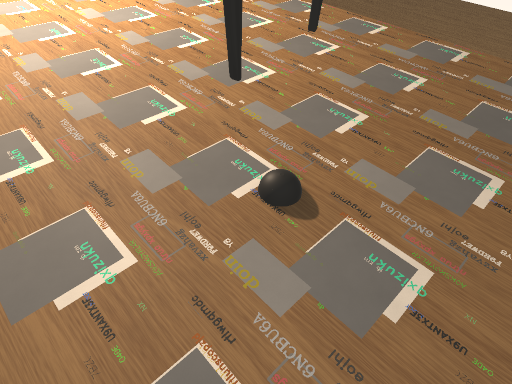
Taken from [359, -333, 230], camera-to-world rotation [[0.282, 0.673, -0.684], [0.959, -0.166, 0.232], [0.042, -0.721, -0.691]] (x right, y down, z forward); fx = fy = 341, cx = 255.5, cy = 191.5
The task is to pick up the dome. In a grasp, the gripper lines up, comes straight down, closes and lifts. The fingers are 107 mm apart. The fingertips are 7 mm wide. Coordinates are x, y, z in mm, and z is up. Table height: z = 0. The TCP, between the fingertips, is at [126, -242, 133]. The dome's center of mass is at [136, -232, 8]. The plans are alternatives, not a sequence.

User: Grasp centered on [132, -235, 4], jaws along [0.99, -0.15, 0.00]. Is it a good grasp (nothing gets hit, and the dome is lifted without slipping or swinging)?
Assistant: Yes

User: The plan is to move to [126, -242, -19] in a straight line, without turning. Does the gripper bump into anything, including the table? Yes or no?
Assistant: Yes

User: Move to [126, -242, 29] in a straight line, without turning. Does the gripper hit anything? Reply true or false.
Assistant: false
